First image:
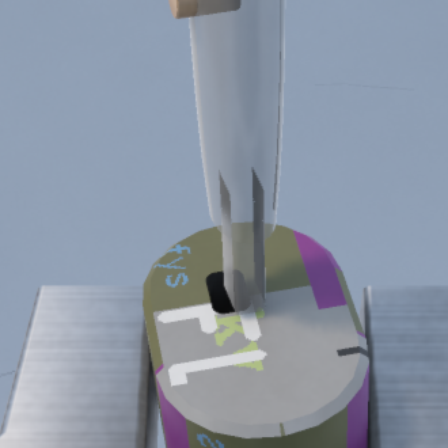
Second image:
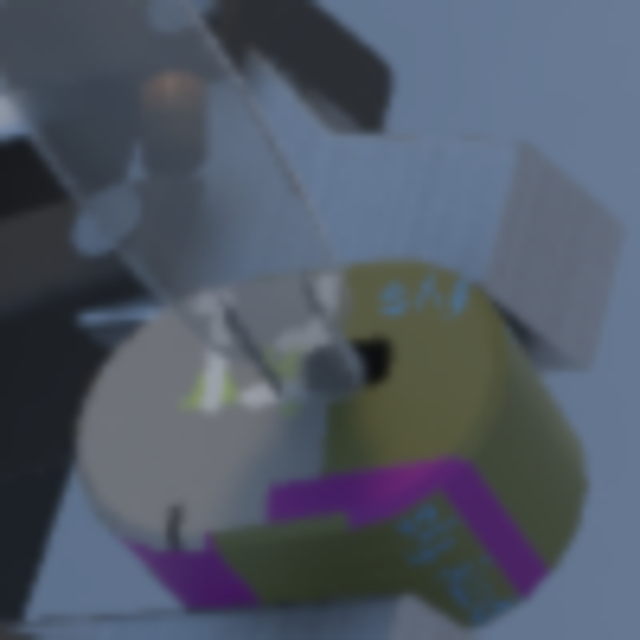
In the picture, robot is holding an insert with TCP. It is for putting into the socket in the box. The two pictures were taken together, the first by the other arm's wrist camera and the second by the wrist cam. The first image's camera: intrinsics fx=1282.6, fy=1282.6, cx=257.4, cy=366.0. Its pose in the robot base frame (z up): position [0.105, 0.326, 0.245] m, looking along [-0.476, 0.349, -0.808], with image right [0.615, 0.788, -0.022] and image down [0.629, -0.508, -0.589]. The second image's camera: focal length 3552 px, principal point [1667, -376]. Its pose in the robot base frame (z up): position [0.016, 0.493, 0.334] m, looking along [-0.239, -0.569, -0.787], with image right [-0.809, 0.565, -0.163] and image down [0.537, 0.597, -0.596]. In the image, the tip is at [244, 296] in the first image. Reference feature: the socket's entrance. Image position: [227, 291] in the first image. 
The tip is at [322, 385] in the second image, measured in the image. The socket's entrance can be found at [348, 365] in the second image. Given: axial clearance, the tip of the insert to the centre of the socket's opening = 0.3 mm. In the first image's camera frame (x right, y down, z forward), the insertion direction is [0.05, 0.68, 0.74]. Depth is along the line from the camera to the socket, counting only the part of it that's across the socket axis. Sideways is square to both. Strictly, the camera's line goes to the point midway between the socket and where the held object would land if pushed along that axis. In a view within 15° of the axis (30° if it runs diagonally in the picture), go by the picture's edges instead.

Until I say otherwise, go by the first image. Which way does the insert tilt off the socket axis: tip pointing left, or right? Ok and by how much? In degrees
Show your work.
Tip at [244, 296]
20 mm back along its center line: [238, 72]
If it were straight, that would be at [228, 85]
The difference has a component of 10.8 px right
At about 14.67 px/mm, that's 10.8 / 14.67 = 0.7 mm
Its rear end leans asin(0.7 / 20) = 2° that way, so its tip points left
=> Left, 2 degrees

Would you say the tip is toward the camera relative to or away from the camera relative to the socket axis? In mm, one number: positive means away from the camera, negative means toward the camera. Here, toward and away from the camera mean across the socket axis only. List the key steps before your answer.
The first image: tip at [244, 296], socket at [227, 291]
The second image: tip at [322, 385], socket at [348, 365]
Let g be the gap along the axis, d the offset away from the first image's camera, and s the offset to the right in the first image
s ≈ 1.3 mm
In the first image it looks -0.6 mm out along the axis: 0.72 g + 0.69 d - 0.01 s = -0.6
In the second image it looks -0.1 mm out along the axis: 0.57 g - 0.54 d - 0.62 s = -0.1
Solving: g = 0.2 mm, d = -1.1 mm
=> -1.1

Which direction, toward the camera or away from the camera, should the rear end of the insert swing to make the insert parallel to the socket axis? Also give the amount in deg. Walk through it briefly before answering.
If it were straight, the insert would be seen about 46° from end-on
It's seen about 50° from end-on
Its rear end leans 50 - 46 = 4° away from the camera, so its tip points toward the camera
=> Toward, 4 degrees

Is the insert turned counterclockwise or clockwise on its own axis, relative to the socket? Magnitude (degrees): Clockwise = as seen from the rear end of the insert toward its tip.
Counterclockwise, 5 degrees

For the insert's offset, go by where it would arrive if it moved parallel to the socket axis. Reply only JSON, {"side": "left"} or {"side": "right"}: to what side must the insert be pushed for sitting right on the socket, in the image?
{"side": "left"}

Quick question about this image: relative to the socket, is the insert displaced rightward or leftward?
It's displaced rightward.
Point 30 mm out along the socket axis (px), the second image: [140, 88]
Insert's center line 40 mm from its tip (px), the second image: [81, 25]
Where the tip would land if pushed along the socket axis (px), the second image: [324, 387]
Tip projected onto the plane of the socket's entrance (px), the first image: [244, 299]

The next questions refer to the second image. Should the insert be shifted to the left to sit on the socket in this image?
No

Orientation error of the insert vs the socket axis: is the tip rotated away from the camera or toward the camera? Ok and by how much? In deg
Away, 4 degrees

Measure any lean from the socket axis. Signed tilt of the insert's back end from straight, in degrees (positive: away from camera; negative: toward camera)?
-4°

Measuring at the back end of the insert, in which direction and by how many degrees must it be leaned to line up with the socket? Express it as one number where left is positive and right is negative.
+2°

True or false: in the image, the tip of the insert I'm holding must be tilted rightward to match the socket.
True
